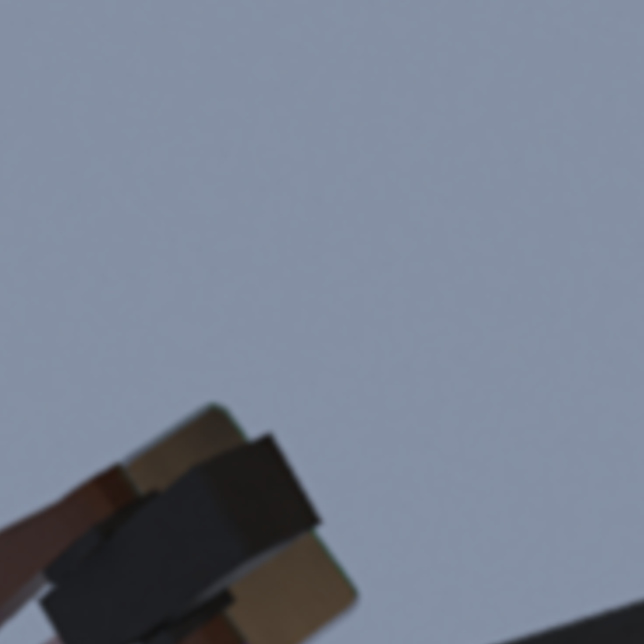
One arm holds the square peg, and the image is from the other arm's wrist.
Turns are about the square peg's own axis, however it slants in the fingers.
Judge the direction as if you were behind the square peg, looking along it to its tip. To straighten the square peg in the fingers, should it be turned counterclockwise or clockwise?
clockwise
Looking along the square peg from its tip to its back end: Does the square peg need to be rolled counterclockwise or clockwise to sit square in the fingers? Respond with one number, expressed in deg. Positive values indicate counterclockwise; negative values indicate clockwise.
6
